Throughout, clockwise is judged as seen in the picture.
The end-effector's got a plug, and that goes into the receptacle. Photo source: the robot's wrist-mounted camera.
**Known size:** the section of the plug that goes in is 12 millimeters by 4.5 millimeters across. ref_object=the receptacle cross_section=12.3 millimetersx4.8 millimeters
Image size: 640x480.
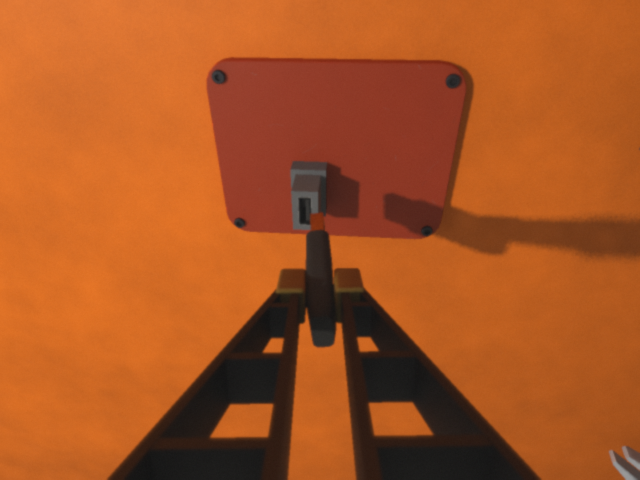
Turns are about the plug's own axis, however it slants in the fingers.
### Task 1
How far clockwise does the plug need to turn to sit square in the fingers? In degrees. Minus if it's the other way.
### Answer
5
